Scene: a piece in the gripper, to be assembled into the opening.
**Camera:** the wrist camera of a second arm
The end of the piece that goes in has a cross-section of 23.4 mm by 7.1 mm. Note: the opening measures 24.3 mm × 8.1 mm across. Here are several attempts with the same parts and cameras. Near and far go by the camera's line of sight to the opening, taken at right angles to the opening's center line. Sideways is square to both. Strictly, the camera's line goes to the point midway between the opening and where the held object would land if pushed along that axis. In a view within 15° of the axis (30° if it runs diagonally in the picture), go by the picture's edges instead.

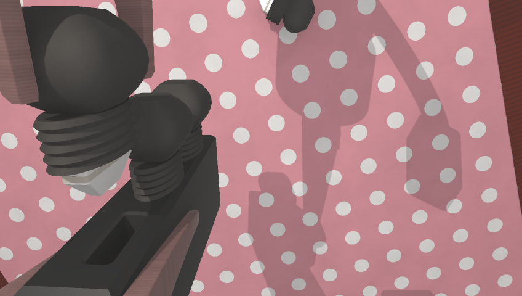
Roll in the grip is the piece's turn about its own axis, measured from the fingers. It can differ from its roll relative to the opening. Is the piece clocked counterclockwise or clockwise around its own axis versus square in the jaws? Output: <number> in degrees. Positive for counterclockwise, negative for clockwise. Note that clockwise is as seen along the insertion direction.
17.0
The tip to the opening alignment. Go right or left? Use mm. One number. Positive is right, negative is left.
0.4
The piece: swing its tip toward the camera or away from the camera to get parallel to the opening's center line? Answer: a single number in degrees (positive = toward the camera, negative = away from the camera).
0.0

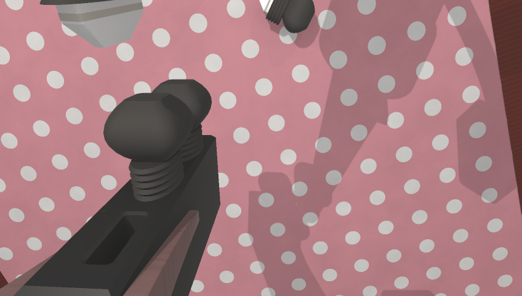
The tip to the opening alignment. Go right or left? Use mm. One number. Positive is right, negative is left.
-8.8
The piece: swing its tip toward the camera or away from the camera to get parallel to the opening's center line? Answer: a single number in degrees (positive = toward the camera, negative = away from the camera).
9.3

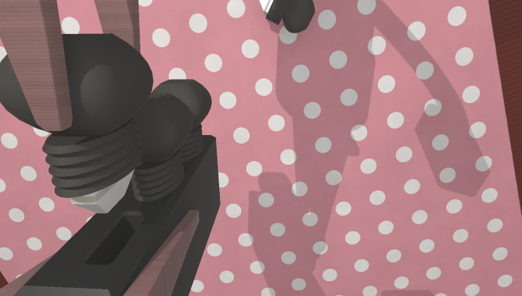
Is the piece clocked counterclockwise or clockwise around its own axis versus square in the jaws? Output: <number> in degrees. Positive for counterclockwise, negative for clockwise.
0.0
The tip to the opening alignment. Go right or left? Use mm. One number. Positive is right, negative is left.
0.0
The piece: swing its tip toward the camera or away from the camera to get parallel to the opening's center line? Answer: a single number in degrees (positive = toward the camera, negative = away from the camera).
0.0

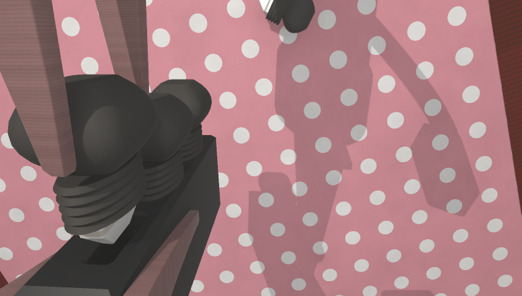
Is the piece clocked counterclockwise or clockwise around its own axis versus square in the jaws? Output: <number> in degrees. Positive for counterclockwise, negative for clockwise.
4.8
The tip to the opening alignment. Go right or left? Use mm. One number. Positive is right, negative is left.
0.2
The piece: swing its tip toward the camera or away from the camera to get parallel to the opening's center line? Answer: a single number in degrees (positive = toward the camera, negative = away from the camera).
0.3

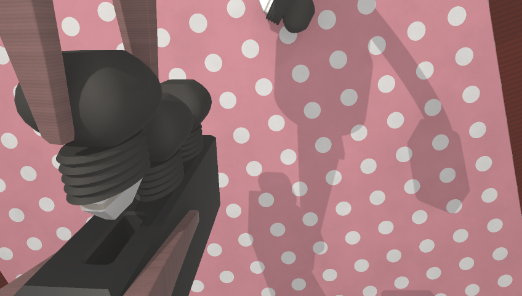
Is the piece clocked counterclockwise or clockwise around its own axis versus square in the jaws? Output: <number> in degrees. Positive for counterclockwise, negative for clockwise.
8.3
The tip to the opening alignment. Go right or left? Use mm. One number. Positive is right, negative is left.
-1.8
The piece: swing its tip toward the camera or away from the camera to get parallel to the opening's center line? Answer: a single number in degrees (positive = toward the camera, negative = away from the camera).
-0.3

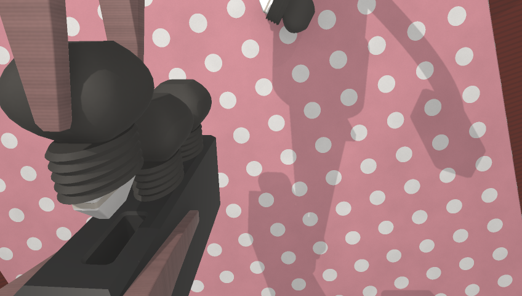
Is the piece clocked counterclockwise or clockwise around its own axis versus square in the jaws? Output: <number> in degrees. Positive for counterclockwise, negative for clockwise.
-0.1
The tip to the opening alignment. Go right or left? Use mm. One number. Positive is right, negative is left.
-0.1
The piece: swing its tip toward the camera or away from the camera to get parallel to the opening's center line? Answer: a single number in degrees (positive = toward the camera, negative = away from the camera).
-0.1

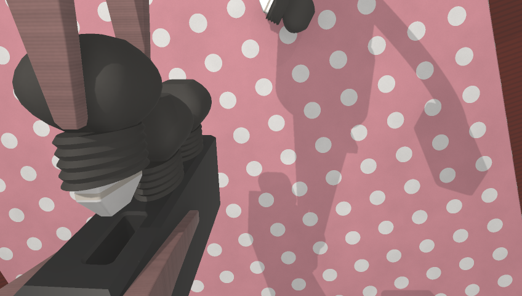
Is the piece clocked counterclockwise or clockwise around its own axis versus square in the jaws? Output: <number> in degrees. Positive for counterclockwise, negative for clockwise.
0.2
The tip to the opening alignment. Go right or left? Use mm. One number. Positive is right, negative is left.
-1.0
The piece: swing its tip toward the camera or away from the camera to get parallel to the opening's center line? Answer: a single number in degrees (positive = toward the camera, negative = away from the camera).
-8.7
